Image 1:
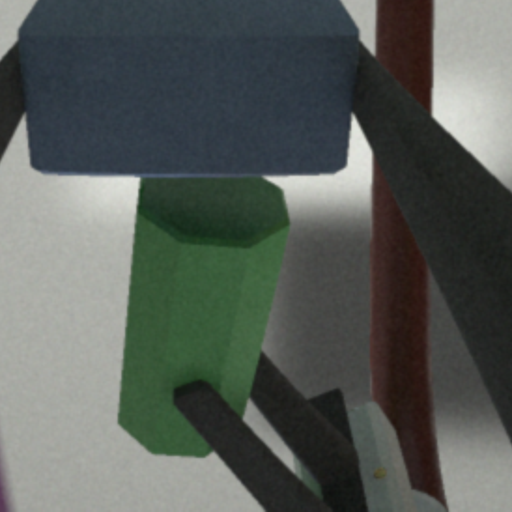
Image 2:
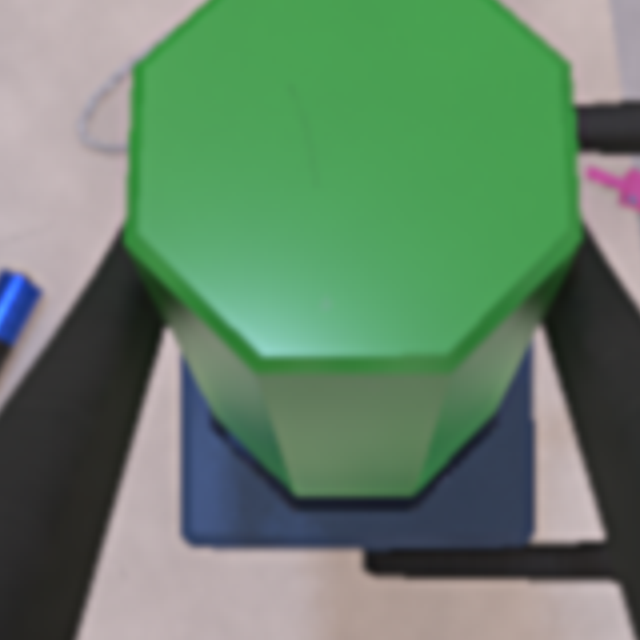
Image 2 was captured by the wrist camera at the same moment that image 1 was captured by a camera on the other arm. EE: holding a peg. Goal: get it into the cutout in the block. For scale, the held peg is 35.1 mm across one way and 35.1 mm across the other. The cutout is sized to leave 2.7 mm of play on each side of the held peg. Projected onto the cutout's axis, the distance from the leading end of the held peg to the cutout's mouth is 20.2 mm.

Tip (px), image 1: (213, 196)
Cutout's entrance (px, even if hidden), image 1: (211, 120)
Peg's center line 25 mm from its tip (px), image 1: (201, 277)
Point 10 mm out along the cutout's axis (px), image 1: (211, 159)
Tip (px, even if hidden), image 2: (353, 359)
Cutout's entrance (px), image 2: (353, 368)
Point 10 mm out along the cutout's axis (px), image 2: (353, 361)
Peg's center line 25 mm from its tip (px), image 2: (353, 314)
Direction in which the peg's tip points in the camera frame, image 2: [0.02, 0.36, 0.93]
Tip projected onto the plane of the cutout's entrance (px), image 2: (354, 373)
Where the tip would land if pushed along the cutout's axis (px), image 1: (215, 120)
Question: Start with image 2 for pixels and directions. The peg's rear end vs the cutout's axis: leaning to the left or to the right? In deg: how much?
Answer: 0 deg
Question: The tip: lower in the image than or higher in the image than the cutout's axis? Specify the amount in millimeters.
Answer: Lower, 0.7 mm
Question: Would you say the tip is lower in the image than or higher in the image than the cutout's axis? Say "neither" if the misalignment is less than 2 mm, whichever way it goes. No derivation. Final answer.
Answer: neither
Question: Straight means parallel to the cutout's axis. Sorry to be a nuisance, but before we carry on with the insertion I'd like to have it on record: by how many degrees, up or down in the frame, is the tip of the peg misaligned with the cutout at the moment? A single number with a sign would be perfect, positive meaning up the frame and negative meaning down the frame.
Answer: -6°
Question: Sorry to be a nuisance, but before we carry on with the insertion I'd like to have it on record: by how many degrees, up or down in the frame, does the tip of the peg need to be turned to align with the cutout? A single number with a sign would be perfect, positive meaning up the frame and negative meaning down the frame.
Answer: +6°
